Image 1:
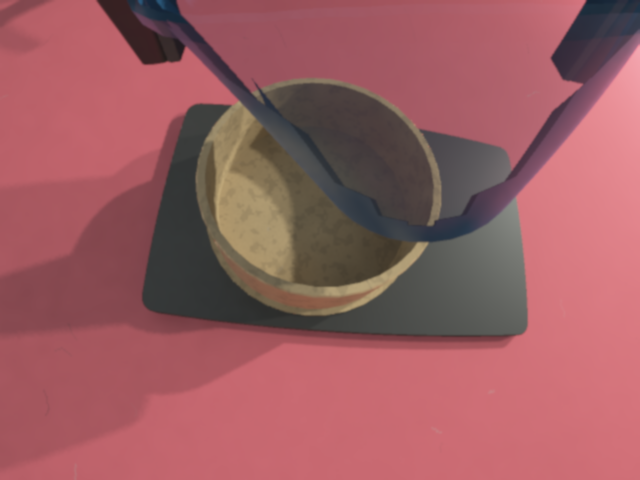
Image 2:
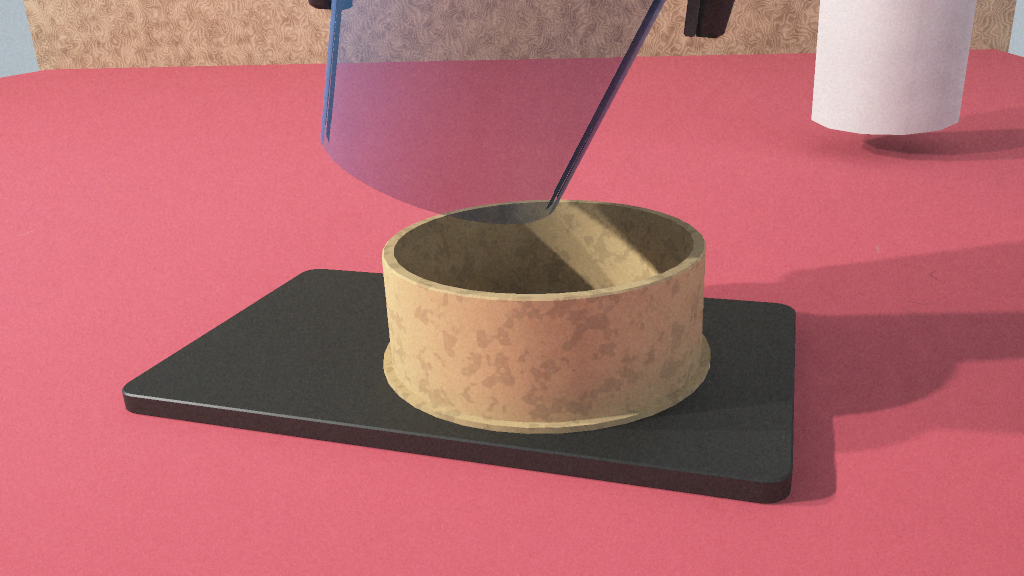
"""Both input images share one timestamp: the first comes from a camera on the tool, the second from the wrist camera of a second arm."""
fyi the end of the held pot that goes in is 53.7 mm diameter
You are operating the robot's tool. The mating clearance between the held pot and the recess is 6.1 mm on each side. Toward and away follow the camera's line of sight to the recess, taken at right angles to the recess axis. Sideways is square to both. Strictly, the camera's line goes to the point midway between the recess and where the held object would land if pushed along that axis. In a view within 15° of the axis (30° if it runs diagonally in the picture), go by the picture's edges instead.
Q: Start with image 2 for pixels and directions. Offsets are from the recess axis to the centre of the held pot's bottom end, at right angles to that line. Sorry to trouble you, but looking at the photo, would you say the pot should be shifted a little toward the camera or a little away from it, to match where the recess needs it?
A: toward

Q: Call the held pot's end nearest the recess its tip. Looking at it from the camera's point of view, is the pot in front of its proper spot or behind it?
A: behind

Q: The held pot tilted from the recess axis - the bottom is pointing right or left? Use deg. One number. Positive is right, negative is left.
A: -20

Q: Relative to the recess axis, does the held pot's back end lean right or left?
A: Right

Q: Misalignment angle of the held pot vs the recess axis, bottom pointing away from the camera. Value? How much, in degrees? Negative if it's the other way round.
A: 8
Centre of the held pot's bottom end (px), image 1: (419, 140)
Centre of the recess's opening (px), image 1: (323, 169)
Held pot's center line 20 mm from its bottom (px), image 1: (417, 85)
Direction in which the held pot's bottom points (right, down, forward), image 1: [0.25, 0.33, 0.91]
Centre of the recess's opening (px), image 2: (542, 240)
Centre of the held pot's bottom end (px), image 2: (442, 164)
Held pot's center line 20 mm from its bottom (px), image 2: (468, 78)
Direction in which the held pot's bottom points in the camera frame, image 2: [-0.31, 0.84, 0.45]
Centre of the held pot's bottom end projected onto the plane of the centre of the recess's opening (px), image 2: (447, 237)
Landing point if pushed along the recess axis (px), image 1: (398, 172)

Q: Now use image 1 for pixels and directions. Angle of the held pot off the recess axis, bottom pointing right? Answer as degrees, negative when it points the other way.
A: 20

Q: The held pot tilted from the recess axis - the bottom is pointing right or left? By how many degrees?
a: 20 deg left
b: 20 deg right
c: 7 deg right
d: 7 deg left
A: b

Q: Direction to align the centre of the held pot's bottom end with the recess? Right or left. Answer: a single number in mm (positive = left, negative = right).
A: 19.8
